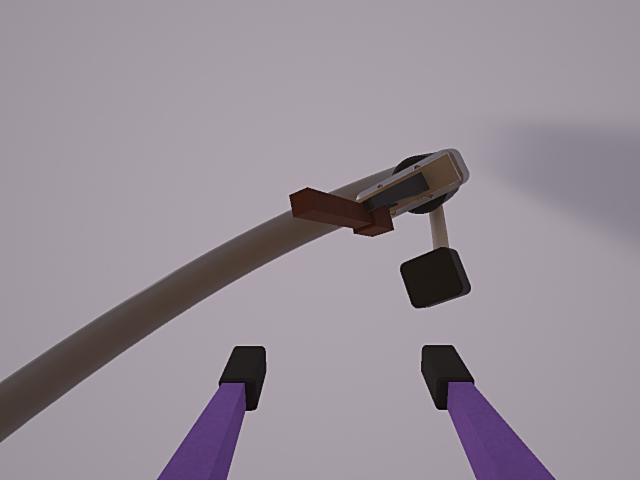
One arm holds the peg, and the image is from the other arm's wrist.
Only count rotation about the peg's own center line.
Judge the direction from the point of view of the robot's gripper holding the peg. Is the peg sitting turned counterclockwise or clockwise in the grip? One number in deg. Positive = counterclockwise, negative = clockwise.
6
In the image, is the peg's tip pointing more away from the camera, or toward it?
toward
